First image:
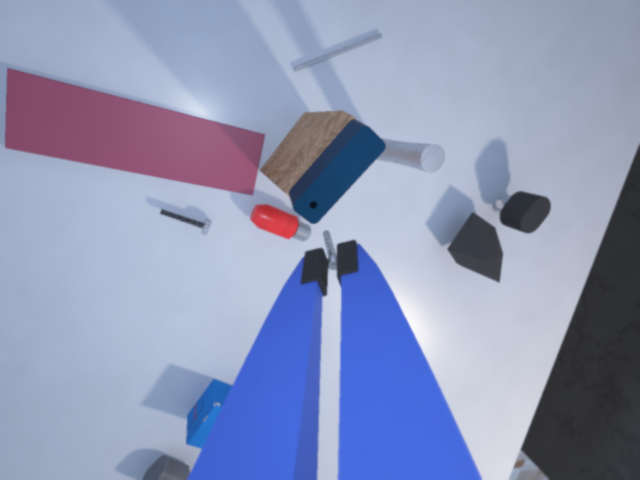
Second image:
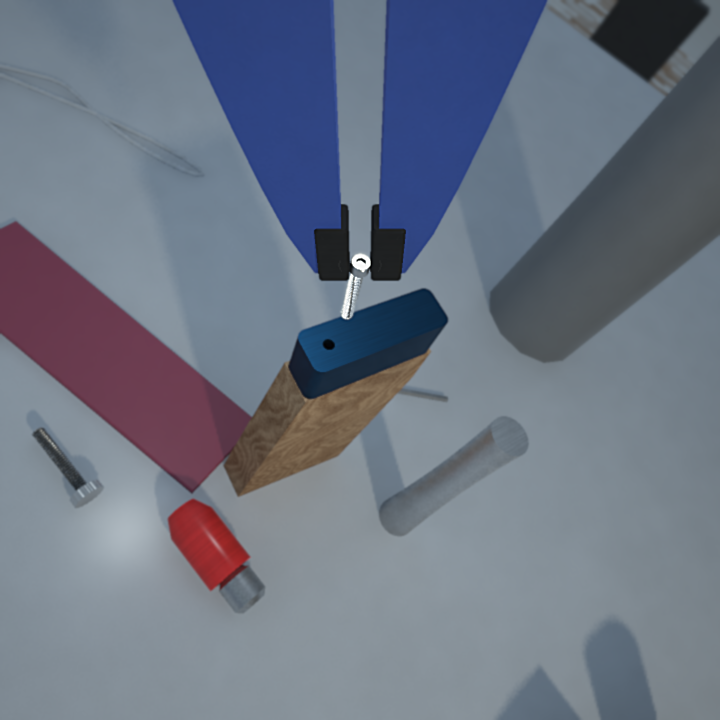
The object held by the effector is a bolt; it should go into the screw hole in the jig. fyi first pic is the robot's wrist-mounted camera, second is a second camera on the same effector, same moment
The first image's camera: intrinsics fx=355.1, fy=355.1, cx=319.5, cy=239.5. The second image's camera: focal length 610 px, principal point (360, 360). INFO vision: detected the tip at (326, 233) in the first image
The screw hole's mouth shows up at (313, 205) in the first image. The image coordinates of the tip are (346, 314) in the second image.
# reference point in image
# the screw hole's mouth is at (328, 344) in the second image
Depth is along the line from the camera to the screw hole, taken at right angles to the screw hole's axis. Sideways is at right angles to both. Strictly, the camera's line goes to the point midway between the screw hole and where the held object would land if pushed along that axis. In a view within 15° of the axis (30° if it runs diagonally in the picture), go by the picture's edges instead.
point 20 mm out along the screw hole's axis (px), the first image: (322, 222)
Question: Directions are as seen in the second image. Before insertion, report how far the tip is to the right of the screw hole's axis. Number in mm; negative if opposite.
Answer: 1.3
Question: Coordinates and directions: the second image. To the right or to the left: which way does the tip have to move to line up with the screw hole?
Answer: left
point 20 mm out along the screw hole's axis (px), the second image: (344, 308)
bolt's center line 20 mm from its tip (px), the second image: (358, 270)
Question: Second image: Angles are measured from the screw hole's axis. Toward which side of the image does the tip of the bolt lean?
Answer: Right
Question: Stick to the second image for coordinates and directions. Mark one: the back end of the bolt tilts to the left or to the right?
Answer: left
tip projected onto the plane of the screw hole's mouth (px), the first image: (316, 211)
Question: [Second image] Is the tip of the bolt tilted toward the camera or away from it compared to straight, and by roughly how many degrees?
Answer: Away from the camera, 3.3°
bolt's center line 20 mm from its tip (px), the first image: (333, 260)
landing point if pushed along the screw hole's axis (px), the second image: (328, 355)
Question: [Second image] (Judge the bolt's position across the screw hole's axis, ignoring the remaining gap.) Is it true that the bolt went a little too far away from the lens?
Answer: No
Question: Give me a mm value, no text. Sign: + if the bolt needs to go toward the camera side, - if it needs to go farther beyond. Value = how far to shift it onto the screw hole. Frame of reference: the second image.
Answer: -3.4
